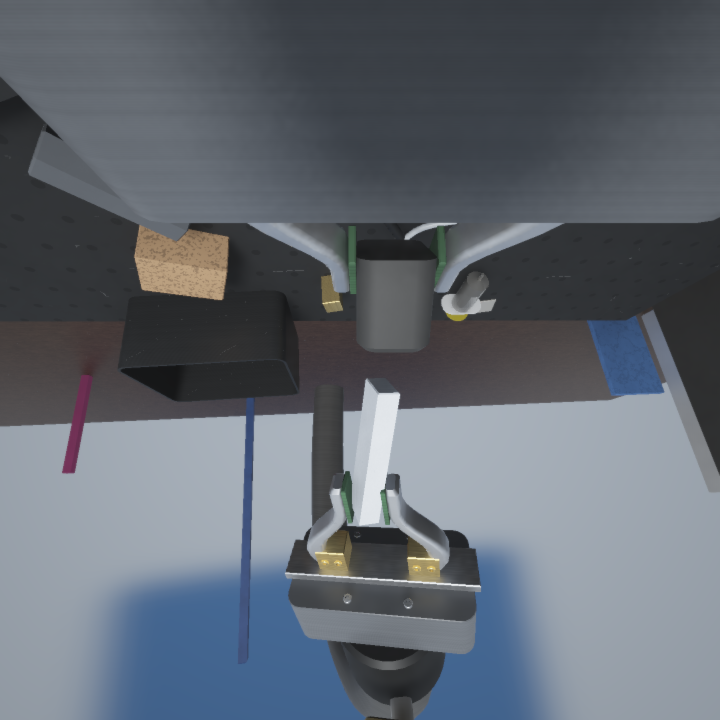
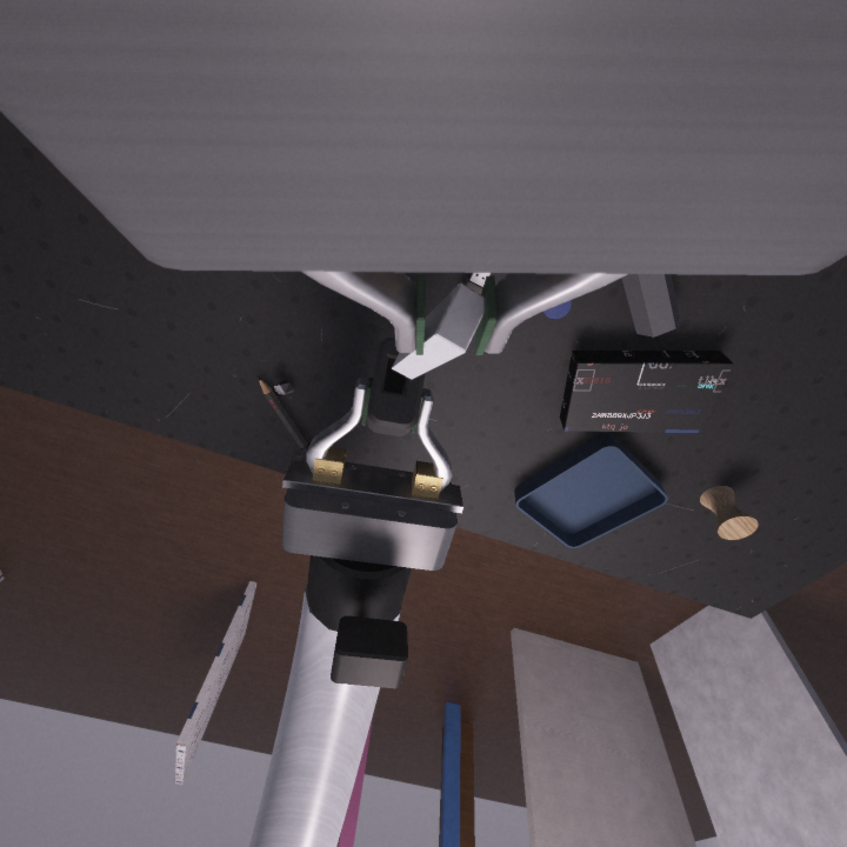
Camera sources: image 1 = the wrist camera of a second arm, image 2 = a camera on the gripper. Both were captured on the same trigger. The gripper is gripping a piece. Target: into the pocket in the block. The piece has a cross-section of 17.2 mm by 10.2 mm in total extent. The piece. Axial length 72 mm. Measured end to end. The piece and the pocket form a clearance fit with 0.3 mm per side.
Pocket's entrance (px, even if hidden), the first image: (392, 327)
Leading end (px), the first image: (382, 385)
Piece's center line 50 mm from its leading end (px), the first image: (368, 477)
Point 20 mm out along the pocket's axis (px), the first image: (390, 370)
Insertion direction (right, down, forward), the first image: [0.00, -0.90, -0.44]
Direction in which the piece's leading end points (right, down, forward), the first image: [0.11, -0.94, -0.33]
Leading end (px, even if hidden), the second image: (409, 357)
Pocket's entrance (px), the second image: (396, 375)
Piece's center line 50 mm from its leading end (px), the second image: (441, 333)
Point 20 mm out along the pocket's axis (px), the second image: (400, 364)
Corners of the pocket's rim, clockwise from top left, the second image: (388, 356), (409, 360), (404, 394), (383, 390)
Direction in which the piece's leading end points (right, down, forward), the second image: [-0.24, 0.01, 0.97]
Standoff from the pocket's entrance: 28.3 mm
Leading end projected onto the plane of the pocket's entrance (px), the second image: (403, 373)
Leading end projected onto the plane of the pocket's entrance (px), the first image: (384, 326)
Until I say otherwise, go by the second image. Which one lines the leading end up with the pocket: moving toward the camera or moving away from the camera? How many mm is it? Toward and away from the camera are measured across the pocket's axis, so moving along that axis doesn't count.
Toward, 2.2 mm
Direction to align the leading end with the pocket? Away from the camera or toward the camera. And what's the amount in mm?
Toward, 2.2 mm
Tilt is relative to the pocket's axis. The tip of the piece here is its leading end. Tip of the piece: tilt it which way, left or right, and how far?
8° to the right
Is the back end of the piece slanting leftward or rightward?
It slants rightward.
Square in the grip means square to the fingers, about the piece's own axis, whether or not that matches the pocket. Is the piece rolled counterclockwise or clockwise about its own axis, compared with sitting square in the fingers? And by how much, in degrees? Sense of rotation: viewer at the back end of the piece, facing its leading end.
Clockwise, 27°
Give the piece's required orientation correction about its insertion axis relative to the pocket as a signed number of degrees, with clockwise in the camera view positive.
-17°
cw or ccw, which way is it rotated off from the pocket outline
cw
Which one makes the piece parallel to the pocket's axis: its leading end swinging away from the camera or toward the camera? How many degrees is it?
Toward, 6°
